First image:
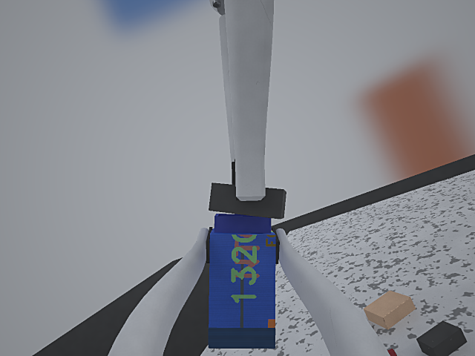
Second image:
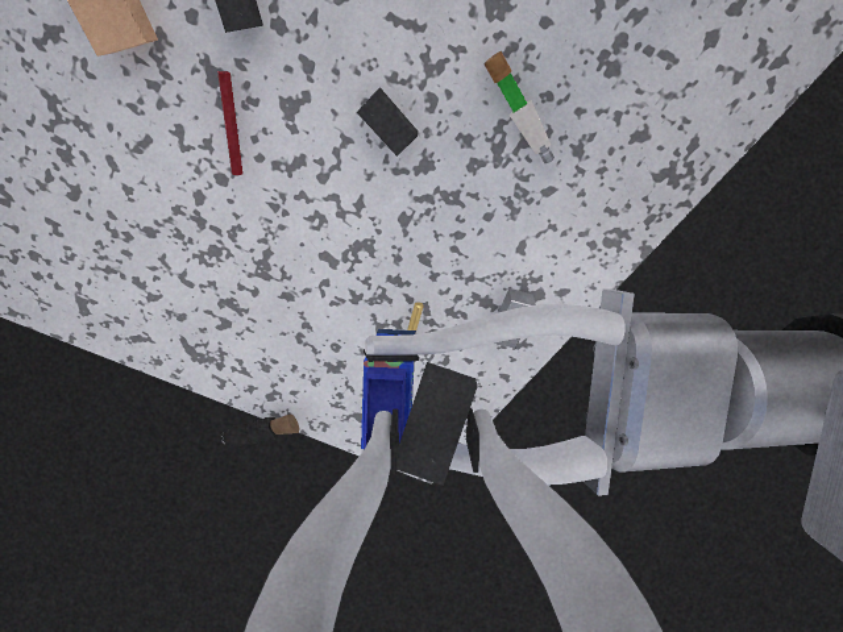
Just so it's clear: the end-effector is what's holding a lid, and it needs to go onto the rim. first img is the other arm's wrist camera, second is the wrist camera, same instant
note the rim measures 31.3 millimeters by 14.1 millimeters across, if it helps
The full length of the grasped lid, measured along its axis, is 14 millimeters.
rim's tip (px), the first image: [242, 215]
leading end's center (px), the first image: [247, 214]
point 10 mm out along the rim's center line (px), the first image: [242, 197]
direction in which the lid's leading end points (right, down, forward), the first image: [-0.11, 0.99, -0.09]
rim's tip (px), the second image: [384, 415]
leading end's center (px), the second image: [435, 415]
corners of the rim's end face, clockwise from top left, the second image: [366, 373], [405, 375], [401, 457], [363, 455]
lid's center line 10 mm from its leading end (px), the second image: [434, 424]
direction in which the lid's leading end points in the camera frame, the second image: [0.06, -0.07, 1.00]
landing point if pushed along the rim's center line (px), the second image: [435, 413]
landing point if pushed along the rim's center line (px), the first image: [247, 219]
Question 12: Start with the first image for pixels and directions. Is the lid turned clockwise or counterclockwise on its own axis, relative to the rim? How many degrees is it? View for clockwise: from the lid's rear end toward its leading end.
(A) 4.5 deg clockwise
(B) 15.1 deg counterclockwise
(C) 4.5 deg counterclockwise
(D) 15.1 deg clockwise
D
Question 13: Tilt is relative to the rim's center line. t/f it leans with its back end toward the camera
false
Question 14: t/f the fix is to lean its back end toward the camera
true
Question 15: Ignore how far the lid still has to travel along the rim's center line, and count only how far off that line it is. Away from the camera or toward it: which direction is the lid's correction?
Away from the camera.
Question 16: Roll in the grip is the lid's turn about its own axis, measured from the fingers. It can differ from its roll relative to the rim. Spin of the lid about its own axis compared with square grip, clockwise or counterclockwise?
clockwise
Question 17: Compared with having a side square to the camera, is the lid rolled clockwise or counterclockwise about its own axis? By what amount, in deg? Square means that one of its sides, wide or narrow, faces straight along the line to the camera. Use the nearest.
clockwise, 12.1 deg
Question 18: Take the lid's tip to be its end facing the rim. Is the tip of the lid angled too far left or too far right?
Too far left
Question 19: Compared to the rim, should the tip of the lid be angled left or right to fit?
Right.
